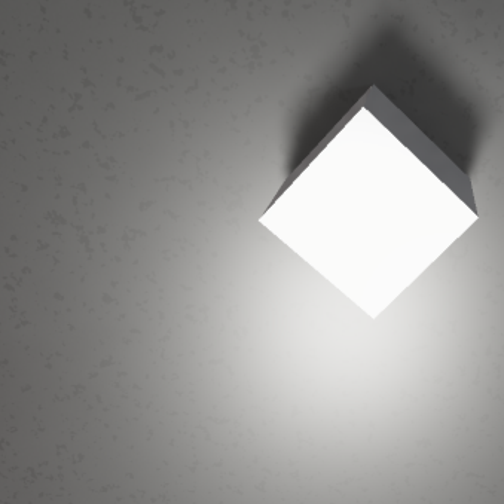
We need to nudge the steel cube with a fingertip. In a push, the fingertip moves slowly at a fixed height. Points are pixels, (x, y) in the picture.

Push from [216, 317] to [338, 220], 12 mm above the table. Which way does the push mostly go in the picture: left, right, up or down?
right

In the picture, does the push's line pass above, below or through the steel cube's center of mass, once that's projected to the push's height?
Through it

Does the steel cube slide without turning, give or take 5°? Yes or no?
Yes
